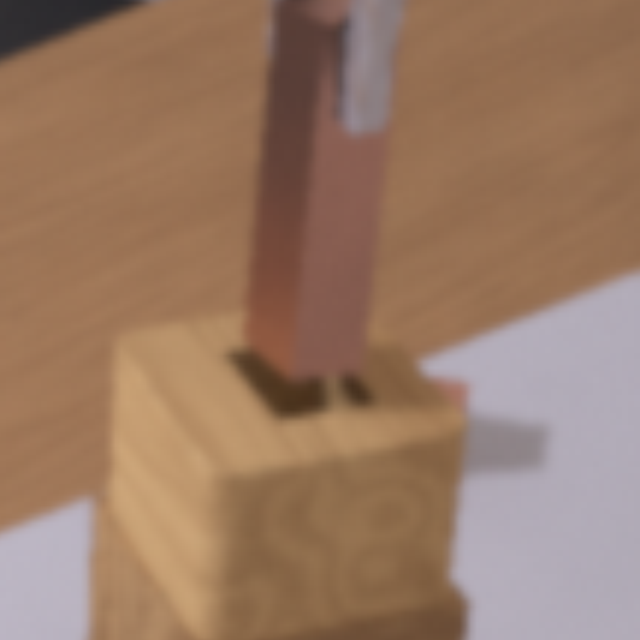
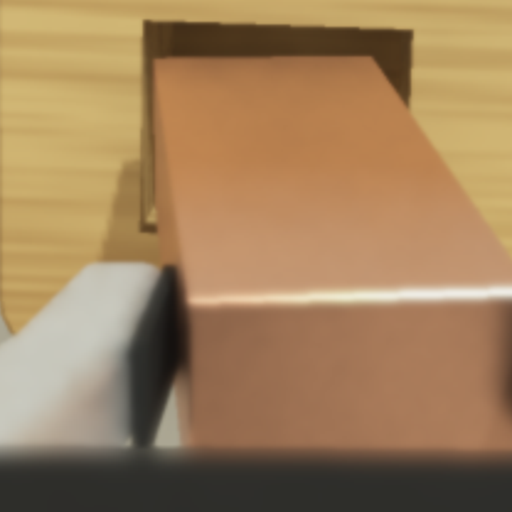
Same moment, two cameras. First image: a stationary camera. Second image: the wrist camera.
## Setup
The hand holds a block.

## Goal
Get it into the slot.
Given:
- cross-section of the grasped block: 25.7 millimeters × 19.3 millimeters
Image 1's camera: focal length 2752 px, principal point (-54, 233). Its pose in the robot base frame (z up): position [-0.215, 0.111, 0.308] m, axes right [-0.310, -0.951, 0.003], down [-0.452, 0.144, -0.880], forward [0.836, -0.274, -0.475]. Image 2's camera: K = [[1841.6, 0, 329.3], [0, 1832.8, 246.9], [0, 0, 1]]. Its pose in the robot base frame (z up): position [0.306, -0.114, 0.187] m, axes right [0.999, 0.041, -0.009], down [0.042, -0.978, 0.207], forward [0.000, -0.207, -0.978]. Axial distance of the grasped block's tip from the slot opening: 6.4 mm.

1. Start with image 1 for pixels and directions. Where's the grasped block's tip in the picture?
(302, 357)
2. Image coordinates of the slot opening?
(300, 377)
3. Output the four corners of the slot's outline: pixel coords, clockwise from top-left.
(222, 352), (320, 335), (380, 402), (278, 421)
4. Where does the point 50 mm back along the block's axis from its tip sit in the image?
(322, 157)
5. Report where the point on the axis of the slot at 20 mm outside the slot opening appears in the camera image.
(305, 304)
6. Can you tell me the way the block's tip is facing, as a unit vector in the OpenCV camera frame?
[-0.05, 0.94, 0.33]
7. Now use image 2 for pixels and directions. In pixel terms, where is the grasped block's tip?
(262, 135)
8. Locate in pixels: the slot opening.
(274, 132)
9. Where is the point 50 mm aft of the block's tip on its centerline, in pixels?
(308, 266)
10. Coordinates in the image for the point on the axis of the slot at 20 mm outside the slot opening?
(268, 158)
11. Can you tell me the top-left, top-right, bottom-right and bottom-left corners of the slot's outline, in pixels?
(142, 19), (413, 29), (404, 242), (139, 233)
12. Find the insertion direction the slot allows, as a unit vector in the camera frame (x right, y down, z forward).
[0.01, -0.21, 0.98]
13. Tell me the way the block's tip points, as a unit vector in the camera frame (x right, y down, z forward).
[-0.12, -0.30, 0.95]
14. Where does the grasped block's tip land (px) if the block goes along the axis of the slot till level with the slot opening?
(264, 128)
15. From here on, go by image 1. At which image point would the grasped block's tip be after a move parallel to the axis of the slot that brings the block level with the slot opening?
(300, 380)
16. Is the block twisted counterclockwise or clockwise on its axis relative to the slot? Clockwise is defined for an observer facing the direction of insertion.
Counterclockwise
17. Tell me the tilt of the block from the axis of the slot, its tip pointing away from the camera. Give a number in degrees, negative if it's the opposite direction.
-9
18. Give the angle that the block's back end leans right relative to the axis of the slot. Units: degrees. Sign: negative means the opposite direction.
1
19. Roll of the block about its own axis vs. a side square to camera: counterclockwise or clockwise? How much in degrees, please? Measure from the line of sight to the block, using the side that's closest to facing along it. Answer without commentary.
Counterclockwise, 29°
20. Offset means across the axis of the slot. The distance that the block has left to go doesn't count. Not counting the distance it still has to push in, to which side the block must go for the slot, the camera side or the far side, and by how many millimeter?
To the far side, 1.3 mm.
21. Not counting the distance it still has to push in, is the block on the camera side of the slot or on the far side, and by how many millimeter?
On the camera side, 1.3 mm.
